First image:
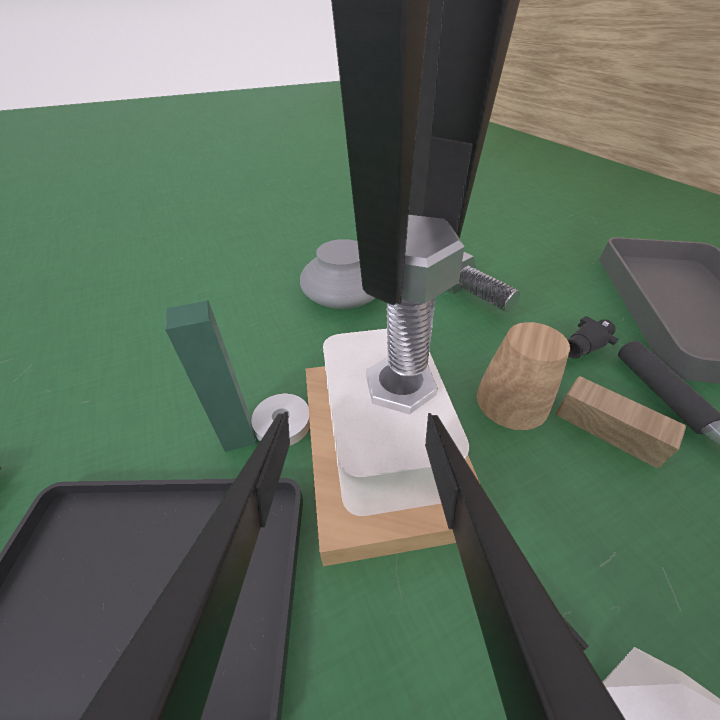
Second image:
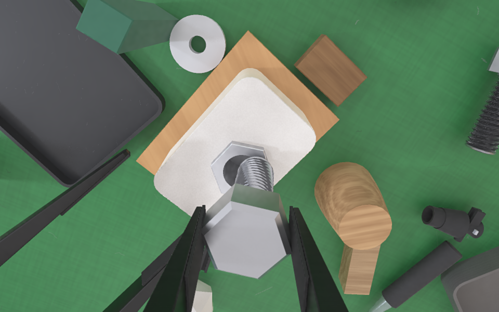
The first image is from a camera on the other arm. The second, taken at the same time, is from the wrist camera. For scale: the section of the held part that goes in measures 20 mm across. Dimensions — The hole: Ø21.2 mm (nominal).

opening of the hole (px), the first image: [401, 378]
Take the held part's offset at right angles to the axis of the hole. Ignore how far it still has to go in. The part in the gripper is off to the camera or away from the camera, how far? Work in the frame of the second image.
To the camera, 1.7 mm.
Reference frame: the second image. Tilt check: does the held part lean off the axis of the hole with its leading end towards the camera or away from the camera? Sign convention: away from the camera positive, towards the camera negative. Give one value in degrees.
0
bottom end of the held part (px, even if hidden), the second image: [256, 172]
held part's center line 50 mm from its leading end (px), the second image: [248, 220]
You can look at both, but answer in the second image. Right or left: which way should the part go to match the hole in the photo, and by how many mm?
Left, 7.9 mm
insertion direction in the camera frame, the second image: [0.00, -0.36, 0.93]
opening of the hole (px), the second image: [241, 172]
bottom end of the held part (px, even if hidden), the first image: [407, 362]
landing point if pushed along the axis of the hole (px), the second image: [255, 169]
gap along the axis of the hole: 3.6 mm
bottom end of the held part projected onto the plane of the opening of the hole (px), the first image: [407, 367]
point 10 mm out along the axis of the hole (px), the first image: [402, 363]
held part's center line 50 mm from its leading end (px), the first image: [411, 275]
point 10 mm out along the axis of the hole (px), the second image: [241, 180]
